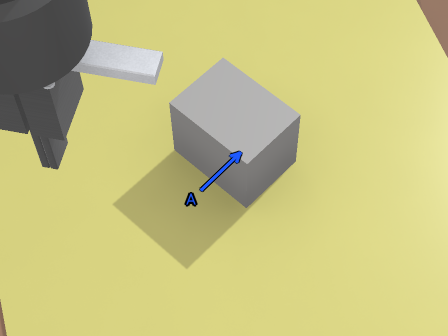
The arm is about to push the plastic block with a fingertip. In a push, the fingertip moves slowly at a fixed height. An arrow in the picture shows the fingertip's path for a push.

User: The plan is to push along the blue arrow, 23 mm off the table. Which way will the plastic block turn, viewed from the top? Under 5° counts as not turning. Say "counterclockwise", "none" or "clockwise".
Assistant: counterclockwise
